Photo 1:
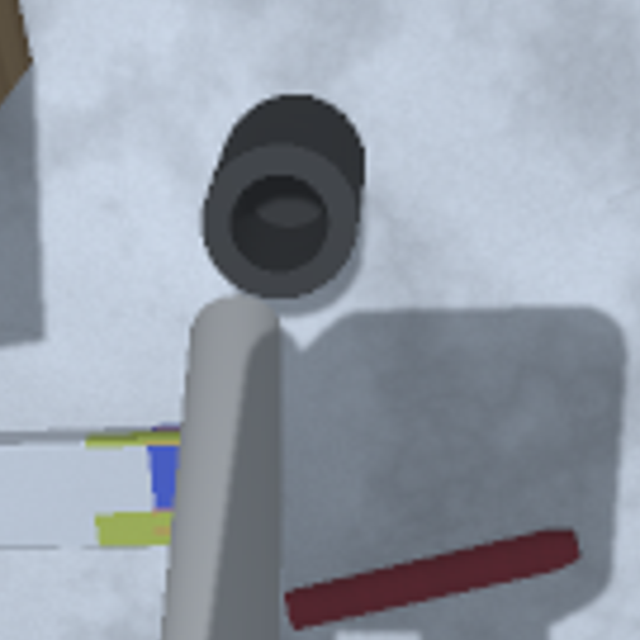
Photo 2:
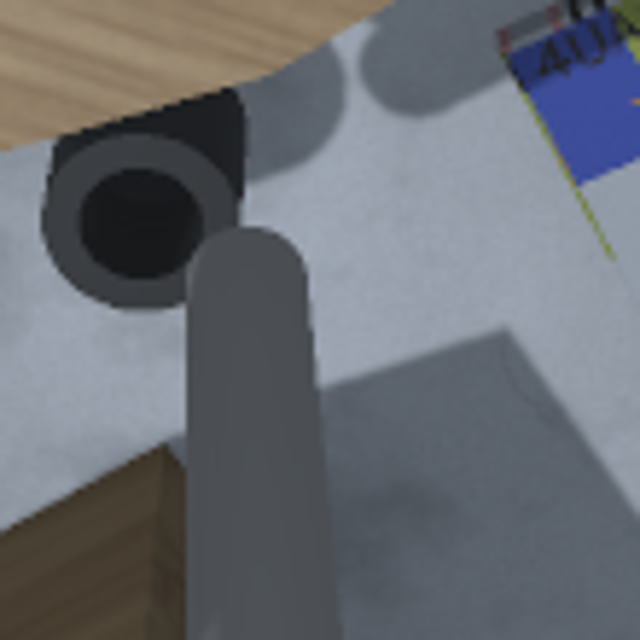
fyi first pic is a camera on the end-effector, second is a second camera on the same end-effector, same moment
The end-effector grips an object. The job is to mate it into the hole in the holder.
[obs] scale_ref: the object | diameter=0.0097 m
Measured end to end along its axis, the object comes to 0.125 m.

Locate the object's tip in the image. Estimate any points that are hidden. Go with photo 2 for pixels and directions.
[246, 282]
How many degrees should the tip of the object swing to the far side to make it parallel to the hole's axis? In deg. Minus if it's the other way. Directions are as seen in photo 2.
-6
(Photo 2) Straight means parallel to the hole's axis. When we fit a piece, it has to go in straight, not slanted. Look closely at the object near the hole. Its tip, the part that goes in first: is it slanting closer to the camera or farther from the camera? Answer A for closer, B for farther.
B
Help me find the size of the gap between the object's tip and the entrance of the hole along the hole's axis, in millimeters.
10 mm
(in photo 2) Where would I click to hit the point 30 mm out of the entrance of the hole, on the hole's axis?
[116, 411]
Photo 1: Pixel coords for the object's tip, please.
[236, 338]
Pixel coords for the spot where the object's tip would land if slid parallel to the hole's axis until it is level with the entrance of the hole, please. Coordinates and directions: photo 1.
[246, 300]
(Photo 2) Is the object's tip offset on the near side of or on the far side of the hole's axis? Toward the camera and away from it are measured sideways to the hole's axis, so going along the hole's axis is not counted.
near side
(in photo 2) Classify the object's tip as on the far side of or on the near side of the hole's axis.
near side
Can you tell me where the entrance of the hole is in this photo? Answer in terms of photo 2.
[140, 224]
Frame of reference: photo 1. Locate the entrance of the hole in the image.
[279, 224]
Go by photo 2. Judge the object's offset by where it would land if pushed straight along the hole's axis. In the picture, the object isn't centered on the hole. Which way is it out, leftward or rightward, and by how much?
Rightward, 9 mm
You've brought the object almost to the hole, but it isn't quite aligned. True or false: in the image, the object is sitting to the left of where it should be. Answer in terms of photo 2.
False
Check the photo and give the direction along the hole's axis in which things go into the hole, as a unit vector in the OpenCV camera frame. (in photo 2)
[0.05, -0.47, 0.88]
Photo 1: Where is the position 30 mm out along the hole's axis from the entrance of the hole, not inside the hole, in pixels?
[250, 339]
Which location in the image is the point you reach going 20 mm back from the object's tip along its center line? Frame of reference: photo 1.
[230, 440]
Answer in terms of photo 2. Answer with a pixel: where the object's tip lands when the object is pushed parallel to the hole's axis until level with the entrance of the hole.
[250, 223]
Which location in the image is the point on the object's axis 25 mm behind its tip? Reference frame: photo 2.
[253, 414]
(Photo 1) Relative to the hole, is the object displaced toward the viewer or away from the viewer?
Away from the viewer
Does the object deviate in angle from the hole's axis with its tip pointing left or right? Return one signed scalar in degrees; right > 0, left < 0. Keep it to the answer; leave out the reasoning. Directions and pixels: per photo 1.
-6
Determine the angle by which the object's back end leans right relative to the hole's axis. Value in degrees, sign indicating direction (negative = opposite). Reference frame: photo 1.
6
